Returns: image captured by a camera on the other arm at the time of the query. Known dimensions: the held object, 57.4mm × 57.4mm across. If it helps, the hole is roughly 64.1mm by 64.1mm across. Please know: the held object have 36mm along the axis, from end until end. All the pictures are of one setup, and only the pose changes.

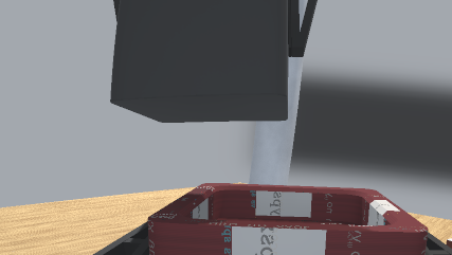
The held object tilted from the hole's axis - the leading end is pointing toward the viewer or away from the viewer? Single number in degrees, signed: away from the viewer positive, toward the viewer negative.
-7
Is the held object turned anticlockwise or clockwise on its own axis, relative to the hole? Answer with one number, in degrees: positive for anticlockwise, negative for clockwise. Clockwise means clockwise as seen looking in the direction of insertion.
0
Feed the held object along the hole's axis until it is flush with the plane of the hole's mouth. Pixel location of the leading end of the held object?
[208, 196]
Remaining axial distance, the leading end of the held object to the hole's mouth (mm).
32 mm

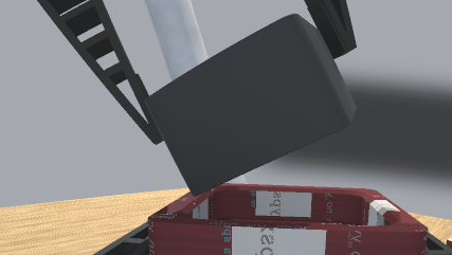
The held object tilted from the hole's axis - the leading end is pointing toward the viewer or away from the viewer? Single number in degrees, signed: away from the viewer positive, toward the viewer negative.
4
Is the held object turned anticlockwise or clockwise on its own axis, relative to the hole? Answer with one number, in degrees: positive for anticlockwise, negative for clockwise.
-13
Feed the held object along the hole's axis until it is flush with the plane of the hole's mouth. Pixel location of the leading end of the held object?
[281, 198]
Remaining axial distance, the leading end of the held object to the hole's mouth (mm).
20 mm

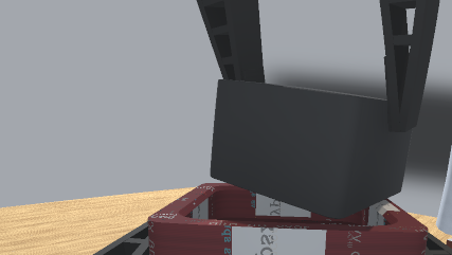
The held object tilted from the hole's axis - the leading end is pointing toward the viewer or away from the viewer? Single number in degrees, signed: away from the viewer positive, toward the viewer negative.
7
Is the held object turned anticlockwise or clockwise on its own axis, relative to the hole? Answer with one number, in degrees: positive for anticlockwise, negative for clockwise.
-35
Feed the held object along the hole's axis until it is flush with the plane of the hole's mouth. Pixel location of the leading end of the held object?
[309, 197]
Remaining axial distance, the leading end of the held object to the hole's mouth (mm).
5 mm

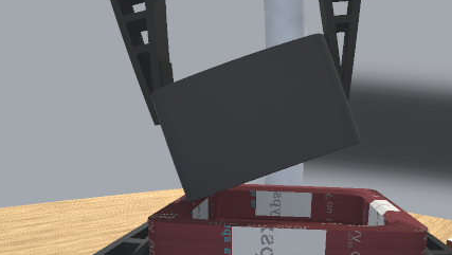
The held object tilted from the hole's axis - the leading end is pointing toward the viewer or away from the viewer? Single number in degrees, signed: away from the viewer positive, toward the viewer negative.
-1
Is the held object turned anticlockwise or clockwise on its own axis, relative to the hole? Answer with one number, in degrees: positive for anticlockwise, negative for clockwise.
4
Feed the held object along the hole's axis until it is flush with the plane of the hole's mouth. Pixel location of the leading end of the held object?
[271, 198]
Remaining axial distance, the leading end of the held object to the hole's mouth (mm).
12 mm

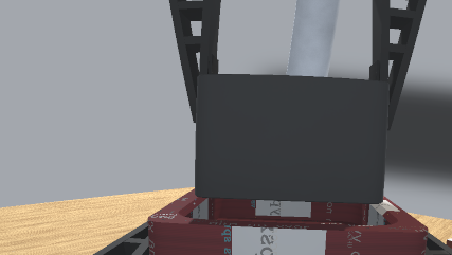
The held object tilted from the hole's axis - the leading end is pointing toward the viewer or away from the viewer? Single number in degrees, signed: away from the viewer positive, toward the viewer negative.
0
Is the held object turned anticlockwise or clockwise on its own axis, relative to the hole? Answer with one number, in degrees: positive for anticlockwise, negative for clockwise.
0
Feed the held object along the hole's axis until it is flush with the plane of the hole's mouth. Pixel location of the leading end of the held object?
[288, 201]
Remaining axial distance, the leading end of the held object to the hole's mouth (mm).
5 mm

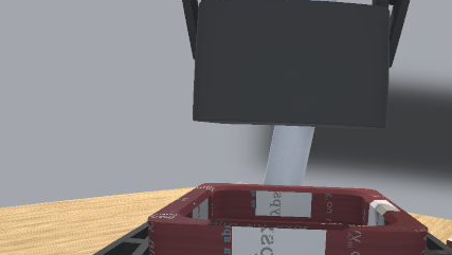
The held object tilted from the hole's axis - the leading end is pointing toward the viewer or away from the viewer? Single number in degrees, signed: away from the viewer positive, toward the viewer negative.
0
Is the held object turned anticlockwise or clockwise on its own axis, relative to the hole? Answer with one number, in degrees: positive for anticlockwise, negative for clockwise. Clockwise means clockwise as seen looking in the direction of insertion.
0
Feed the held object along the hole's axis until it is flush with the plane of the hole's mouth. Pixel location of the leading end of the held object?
[287, 201]
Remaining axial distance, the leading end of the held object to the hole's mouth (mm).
28 mm

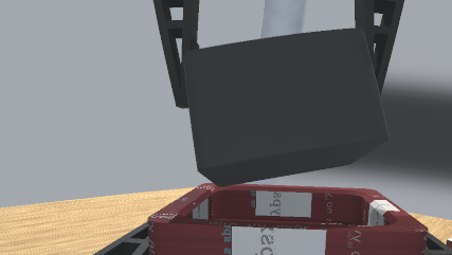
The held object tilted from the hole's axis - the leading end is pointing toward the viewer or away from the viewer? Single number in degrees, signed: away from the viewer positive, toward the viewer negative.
-13
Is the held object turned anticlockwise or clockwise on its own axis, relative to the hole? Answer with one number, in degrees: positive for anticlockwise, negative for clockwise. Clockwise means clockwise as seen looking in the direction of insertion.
5
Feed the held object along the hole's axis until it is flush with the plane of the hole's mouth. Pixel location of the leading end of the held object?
[288, 202]
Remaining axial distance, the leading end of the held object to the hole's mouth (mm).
13 mm

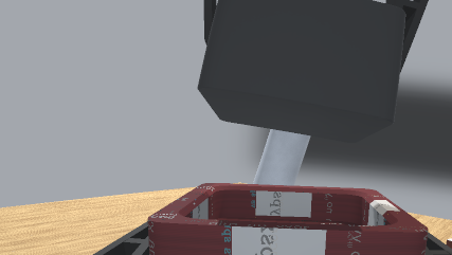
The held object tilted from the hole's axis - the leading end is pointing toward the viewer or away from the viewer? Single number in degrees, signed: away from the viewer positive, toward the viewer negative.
-9
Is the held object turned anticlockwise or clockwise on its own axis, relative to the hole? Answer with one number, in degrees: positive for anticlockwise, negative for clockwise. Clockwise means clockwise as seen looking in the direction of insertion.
2
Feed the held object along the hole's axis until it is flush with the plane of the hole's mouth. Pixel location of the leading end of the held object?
[288, 203]
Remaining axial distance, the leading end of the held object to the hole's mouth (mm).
29 mm
